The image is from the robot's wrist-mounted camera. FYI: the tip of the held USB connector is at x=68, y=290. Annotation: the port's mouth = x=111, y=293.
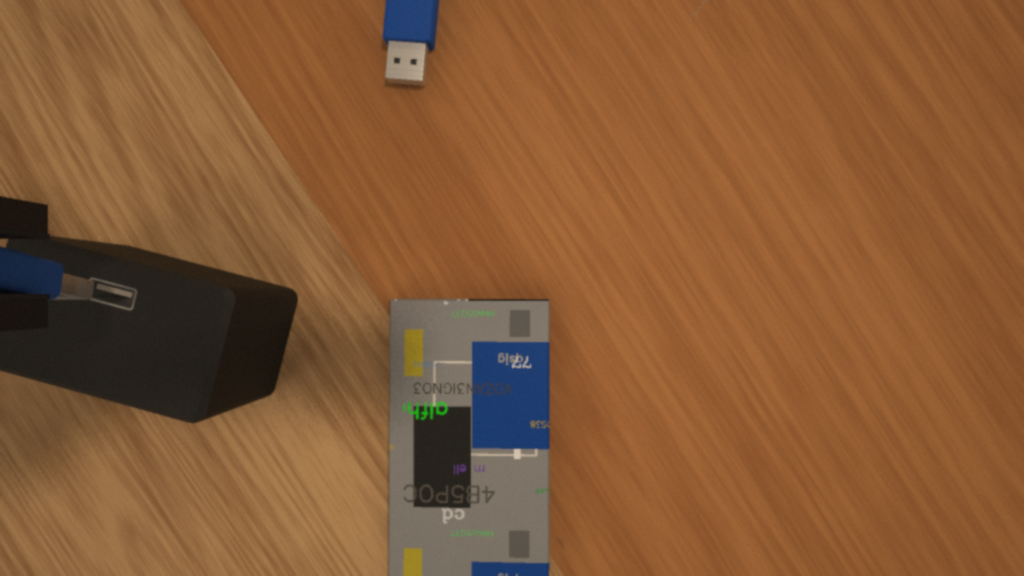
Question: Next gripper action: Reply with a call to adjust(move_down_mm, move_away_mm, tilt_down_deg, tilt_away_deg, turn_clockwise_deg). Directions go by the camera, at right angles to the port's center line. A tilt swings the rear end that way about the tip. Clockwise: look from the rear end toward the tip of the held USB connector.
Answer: adjust(0.8, -2.3, 9, 3, 15)
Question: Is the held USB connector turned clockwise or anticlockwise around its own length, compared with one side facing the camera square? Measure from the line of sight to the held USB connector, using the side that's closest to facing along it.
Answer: anticlockwise
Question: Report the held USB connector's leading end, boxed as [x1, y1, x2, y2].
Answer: [41, 280, 95, 299]
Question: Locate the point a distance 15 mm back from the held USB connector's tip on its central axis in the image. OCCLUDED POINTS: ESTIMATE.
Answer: x=16, y=278
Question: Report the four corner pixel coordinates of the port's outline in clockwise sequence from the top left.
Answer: x=91, y=279, x=135, y=290, x=131, y=308, x=86, y=296
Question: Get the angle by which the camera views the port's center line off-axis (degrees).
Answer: 37 degrees
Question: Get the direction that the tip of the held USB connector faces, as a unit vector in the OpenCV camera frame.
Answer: [-0.02, 0.17, 0.99]
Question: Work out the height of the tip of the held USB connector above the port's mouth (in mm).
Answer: 11 mm
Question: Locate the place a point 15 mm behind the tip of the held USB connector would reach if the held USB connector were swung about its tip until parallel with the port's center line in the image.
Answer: x=11, y=289
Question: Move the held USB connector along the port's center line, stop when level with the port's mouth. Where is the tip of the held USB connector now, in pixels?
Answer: x=102, y=290
